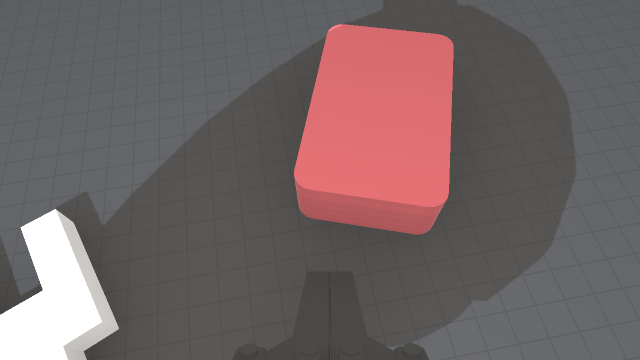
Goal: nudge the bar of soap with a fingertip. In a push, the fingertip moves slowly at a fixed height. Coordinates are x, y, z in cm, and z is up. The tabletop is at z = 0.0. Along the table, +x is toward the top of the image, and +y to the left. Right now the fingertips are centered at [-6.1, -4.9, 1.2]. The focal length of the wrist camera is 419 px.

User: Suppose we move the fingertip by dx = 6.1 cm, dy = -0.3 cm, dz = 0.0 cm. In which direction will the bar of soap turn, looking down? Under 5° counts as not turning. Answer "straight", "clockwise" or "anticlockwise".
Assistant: clockwise

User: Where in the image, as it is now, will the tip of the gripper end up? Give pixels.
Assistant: [334, 155]

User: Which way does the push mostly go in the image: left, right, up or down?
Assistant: up

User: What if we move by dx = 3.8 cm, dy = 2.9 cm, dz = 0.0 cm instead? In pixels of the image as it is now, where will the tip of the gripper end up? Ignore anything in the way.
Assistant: [259, 203]

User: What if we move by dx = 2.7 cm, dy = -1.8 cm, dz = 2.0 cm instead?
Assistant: [378, 204]
